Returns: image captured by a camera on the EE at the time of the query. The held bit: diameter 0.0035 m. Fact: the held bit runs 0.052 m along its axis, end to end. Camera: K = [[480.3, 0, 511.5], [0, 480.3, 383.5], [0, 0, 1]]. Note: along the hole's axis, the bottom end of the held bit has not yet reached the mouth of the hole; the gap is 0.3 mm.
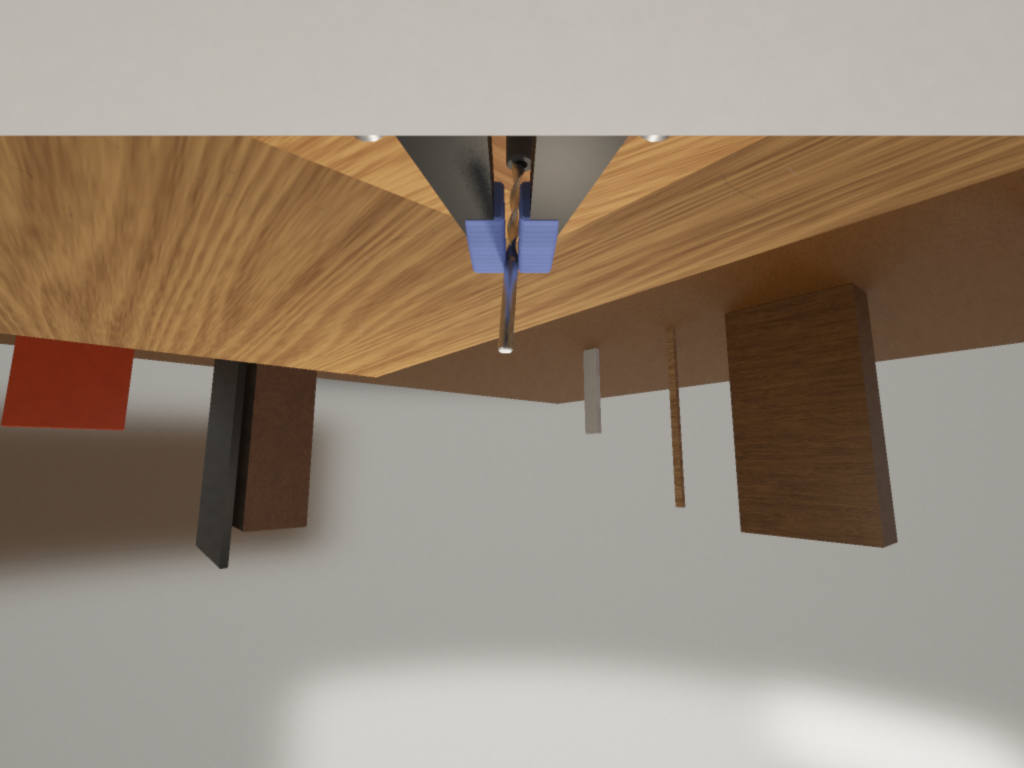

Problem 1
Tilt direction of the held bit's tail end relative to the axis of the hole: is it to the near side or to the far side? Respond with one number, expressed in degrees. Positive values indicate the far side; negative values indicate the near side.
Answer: -6
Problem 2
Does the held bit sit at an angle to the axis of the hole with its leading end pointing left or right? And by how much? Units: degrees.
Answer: 4° right
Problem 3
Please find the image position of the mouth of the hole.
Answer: (520, 164)
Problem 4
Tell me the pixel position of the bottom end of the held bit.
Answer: (518, 166)
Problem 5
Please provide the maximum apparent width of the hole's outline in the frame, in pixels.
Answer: 15
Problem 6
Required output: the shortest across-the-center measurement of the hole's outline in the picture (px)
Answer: 9
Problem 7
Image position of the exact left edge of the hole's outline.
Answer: (513, 164)
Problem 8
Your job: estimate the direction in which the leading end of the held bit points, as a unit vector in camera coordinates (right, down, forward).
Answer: [0.06, -0.96, 0.26]
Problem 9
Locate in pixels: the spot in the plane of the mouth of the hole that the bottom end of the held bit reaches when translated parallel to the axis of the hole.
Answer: (518, 165)
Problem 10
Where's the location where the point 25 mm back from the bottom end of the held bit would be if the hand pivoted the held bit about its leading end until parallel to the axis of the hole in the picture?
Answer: (518, 255)
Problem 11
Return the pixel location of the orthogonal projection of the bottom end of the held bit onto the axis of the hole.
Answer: (520, 166)
